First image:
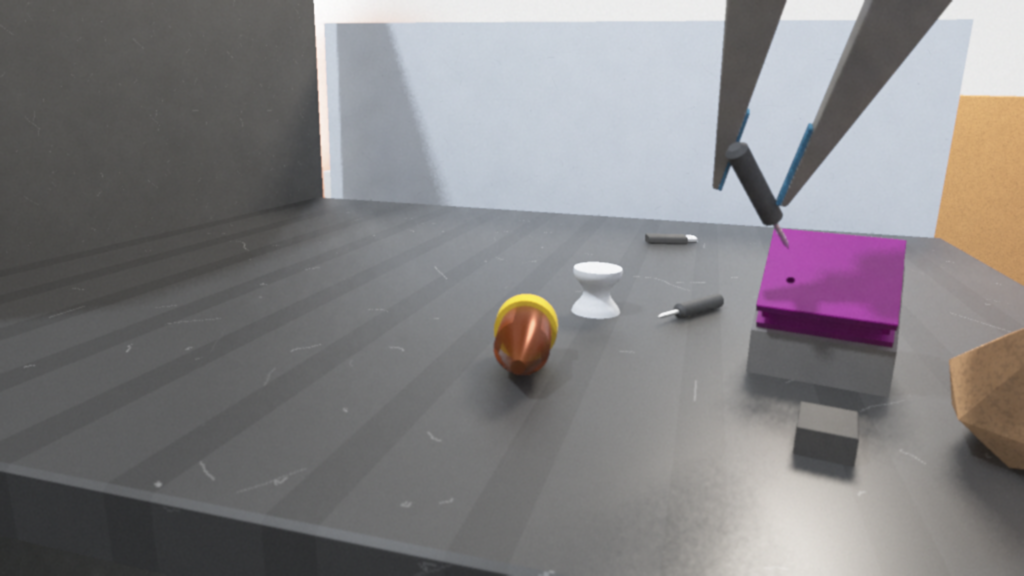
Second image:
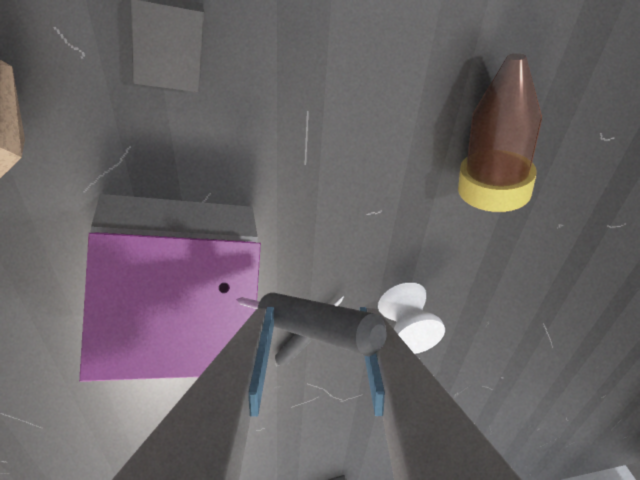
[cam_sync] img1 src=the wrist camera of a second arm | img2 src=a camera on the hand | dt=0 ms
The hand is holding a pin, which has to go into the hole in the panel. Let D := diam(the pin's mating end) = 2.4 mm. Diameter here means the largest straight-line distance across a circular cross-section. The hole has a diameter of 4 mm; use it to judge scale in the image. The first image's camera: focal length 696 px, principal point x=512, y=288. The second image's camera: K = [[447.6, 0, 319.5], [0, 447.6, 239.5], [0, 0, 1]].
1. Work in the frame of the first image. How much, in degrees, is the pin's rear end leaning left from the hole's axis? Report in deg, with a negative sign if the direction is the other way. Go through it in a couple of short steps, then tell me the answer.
Leading end at x=788, y=249
50 mm back along its center line: x=745, y=167
If it were straight, that would be at x=793, y=162
The difference has a component of 47.4 px left
At about 2.71 px/mm, that's 47.4 / 2.71 = 17.5 mm
Its rear end leans asin(17.5 / 50) = 20° that way, so its leading end points right
Answer: 20
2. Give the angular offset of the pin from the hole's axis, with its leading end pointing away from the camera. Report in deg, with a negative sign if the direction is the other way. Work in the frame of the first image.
-1
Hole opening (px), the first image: x=790, y=280
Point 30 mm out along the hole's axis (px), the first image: x=793, y=235
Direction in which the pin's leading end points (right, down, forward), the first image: [0.56, 0.62, 0.55]
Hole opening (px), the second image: x=224, y=287
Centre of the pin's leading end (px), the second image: x=236, y=299
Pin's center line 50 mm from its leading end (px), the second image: x=341, y=327
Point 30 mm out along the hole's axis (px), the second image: x=235, y=300
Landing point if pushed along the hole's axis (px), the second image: x=228, y=291
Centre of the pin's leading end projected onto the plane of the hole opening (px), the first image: x=787, y=277
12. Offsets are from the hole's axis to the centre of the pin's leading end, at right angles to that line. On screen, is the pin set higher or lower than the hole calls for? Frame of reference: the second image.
lower
